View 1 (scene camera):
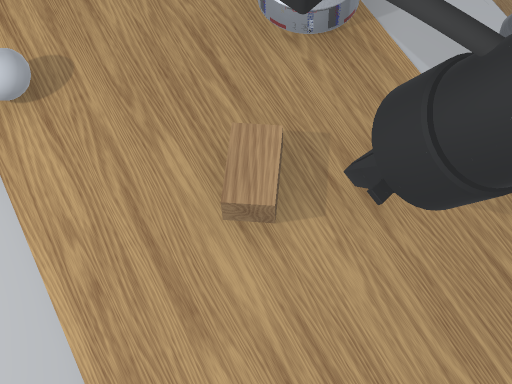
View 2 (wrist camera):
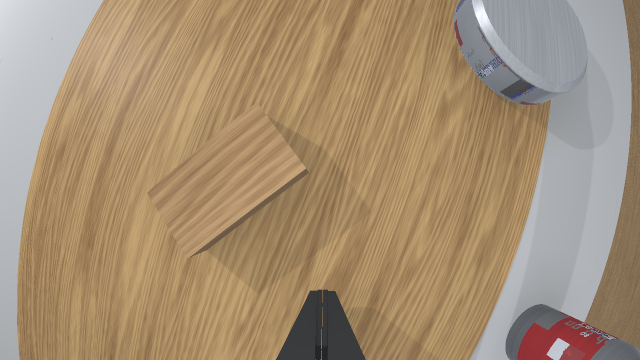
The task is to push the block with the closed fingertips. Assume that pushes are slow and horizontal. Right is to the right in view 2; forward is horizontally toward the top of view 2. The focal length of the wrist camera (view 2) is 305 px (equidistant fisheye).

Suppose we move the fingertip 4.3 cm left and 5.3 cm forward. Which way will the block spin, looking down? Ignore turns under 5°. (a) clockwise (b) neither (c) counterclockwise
b
